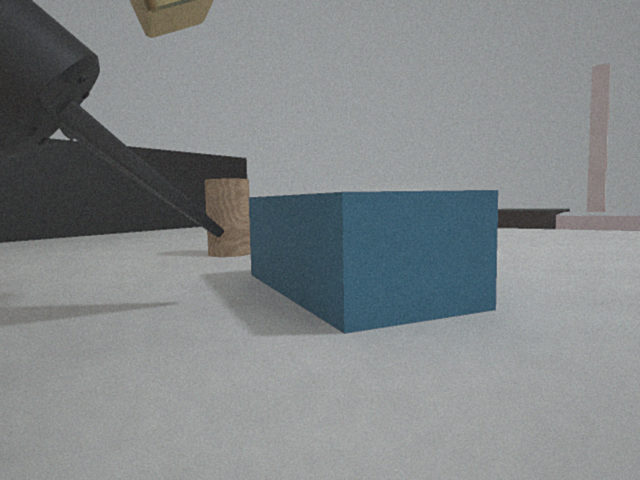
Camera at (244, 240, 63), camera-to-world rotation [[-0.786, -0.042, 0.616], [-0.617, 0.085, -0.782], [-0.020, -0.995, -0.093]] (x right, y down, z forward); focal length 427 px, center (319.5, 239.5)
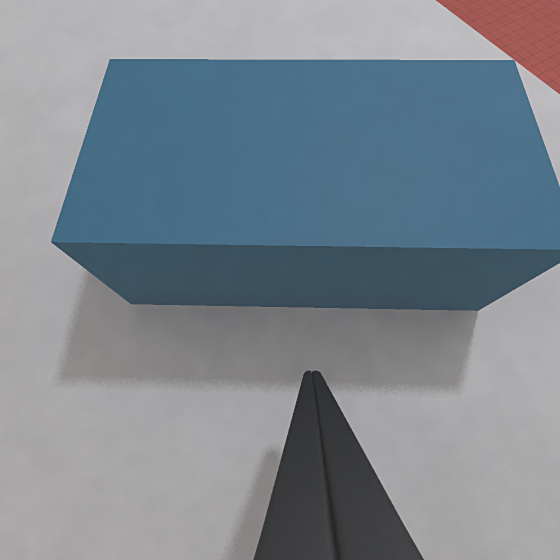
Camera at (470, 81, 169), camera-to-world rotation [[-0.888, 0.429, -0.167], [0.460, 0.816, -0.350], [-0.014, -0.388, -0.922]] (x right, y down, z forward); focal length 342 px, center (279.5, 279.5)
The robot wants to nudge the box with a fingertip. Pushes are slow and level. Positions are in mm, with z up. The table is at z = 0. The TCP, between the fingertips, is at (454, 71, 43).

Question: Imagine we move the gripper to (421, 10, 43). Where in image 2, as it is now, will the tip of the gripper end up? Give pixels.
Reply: (308, 211)

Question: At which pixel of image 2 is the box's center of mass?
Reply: (305, 192)

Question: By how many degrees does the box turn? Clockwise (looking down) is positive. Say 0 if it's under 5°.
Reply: 0

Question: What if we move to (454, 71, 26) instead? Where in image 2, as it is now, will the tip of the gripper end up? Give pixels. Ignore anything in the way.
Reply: (308, 381)

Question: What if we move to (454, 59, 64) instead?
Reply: (298, 333)

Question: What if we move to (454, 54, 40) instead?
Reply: (289, 337)

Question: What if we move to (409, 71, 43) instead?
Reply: (415, 319)
